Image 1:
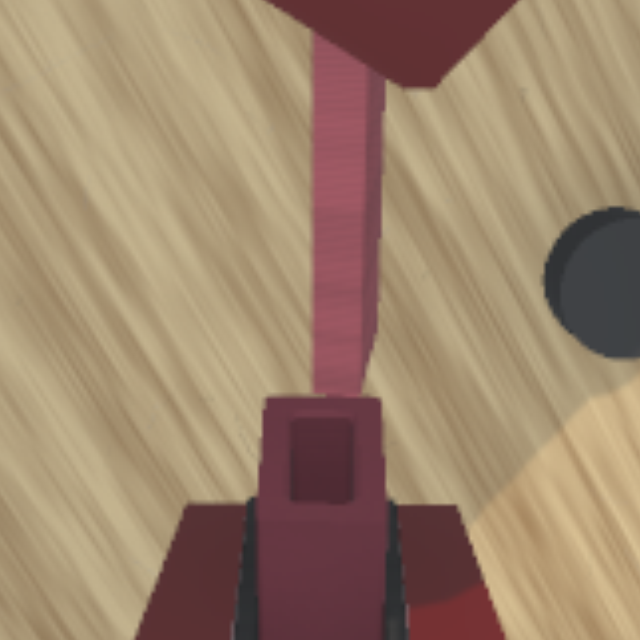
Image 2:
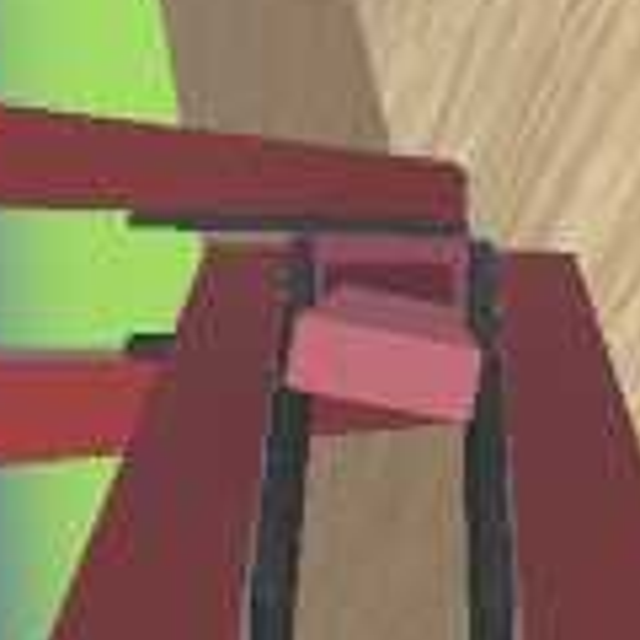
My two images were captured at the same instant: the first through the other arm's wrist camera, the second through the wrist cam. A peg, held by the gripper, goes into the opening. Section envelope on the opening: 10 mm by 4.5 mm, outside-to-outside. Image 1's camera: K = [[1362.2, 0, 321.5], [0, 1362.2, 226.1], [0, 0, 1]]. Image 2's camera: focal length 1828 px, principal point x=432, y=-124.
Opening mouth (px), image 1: x=322, y=454
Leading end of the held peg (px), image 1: x=345, y=359
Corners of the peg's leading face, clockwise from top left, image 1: x=333, y=323, x=378, y=328, x=359, y=398, x=310, y=392
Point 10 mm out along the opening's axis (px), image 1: x=323, y=337
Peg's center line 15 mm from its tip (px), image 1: x=349, y=165
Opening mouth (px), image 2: x=388, y=293
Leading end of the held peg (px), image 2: x=395, y=318
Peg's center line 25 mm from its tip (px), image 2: x=391, y=336
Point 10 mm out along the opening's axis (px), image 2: x=386, y=297
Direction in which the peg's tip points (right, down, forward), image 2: [-0.01, 0.19, 0.98]
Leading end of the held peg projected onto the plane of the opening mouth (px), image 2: x=396, y=314
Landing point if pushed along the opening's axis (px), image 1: x=344, y=449

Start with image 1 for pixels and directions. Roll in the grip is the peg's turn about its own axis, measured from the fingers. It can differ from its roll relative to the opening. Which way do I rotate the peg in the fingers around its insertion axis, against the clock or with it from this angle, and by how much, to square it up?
Against the clock, 10°

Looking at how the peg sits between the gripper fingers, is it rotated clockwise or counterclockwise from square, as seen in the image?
Clockwise

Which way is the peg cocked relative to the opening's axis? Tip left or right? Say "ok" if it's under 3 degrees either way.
ok

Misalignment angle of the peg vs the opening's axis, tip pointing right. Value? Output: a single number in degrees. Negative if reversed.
0

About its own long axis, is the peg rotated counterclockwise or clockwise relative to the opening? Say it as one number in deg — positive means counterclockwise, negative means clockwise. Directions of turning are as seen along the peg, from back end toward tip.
-10

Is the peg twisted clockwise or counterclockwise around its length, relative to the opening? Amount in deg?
10 degrees clockwise

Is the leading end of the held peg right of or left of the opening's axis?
Right

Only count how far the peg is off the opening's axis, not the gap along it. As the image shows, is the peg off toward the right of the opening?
Yes

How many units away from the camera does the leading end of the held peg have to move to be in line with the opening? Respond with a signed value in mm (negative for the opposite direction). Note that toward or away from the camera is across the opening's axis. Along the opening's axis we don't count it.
-1

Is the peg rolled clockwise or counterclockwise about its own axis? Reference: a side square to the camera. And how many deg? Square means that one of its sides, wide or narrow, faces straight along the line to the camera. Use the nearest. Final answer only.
9 degrees clockwise

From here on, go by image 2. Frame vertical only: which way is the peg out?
Toward the bottom
